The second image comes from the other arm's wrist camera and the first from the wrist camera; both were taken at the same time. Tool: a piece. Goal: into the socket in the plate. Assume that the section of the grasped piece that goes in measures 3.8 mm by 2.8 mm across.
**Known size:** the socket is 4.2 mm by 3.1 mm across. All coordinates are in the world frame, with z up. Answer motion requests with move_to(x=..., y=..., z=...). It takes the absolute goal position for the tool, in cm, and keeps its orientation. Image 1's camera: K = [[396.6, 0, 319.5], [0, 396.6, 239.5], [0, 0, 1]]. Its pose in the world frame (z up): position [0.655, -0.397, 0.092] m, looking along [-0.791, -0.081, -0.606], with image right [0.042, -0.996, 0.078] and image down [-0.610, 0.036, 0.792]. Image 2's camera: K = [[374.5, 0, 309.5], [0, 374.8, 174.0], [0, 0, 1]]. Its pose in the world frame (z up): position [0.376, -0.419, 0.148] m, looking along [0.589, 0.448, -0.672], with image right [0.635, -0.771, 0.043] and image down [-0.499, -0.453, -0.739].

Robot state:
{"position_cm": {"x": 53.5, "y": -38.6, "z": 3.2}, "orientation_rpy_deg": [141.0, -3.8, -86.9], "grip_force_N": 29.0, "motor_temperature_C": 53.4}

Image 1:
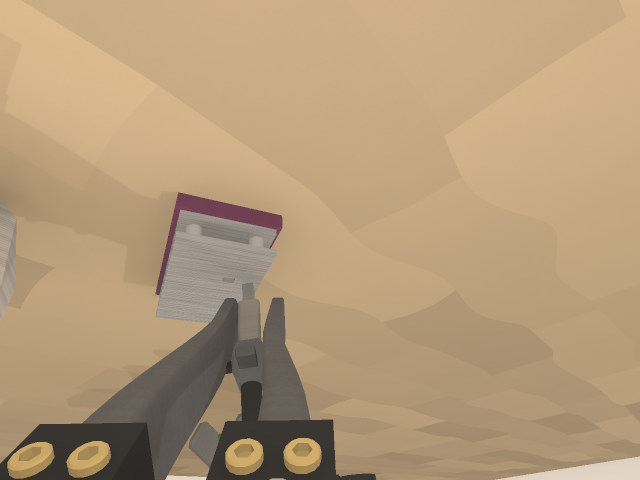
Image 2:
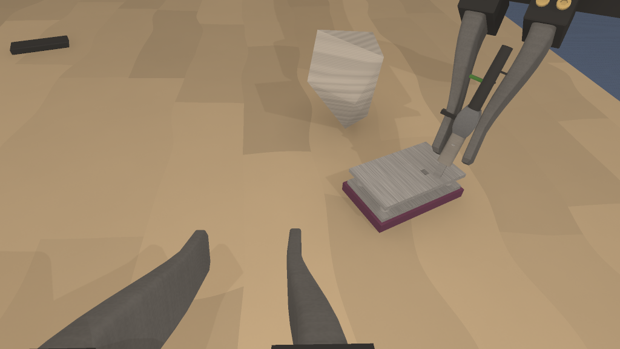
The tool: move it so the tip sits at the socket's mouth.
move_to(x=53.6, y=-37.9, z=3.0)
